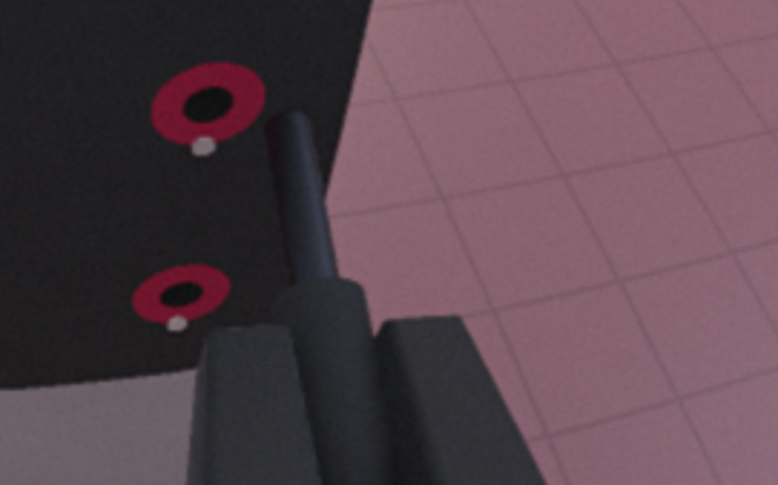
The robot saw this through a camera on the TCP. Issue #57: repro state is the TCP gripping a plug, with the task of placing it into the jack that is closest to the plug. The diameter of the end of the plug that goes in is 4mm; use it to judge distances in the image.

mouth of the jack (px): (208, 104)
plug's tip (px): (285, 120)
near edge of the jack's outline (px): (202, 87)
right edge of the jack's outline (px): (233, 96)
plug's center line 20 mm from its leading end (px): (322, 324)
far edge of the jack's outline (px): (214, 121)
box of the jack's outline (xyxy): [182, 85, 234, 123]
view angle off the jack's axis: 48.4°
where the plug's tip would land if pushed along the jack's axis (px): (276, 93)

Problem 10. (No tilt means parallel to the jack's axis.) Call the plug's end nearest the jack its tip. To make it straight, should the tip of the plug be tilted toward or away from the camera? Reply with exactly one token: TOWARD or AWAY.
AWAY

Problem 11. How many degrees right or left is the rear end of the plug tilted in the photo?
6.5° left.

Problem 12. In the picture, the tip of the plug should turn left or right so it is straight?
left

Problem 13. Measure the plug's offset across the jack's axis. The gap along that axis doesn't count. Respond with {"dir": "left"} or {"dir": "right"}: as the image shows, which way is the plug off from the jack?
{"dir": "right"}
